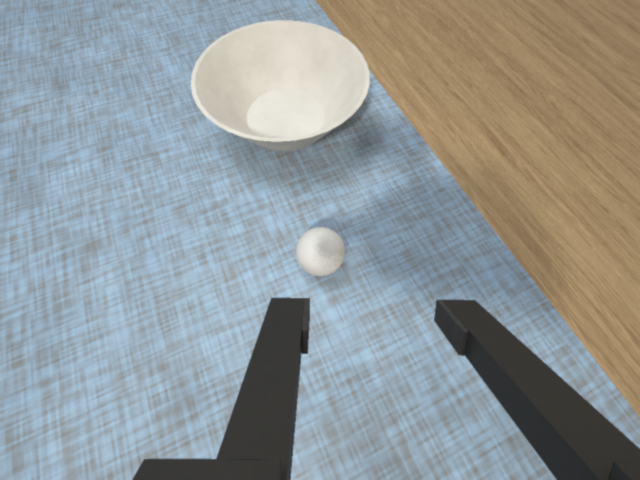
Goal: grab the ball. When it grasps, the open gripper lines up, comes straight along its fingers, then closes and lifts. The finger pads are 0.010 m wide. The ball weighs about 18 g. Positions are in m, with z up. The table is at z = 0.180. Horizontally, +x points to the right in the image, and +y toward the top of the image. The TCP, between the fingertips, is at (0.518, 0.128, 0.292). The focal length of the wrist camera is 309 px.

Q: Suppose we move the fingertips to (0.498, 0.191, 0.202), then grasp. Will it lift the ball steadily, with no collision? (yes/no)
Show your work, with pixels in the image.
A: Open fingertips: (286, 253) and (355, 254)
Their height above the table: 0.022 m
Way in: clear.
The fingers overlap it by 0.015 m from their tips.
Width at the pads: 0.036 m
Once gripped, the pads press on it about 15° from head-on.
Weight: about 18 g
Center of mass: (320, 251)
The pads can hold that.
Answer: yes

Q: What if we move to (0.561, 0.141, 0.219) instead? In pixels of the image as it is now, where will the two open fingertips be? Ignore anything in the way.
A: (377, 314) and (457, 315)

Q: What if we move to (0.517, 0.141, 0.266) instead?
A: (307, 294) and (410, 295)

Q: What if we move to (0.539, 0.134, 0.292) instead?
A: (358, 294) and (480, 296)

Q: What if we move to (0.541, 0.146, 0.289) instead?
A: (358, 270) and (473, 272)

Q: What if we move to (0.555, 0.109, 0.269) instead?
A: (389, 359) and (502, 360)

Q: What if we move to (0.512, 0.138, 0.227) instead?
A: (301, 316) and (385, 317)

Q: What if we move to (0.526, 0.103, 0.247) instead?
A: (325, 376) and (427, 377)
